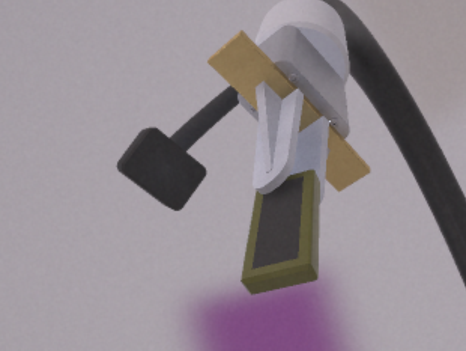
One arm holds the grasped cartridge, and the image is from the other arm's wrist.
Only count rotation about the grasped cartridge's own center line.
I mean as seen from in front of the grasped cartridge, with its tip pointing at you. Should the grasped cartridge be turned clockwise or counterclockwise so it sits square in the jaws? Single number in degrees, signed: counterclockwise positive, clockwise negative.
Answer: 20.0
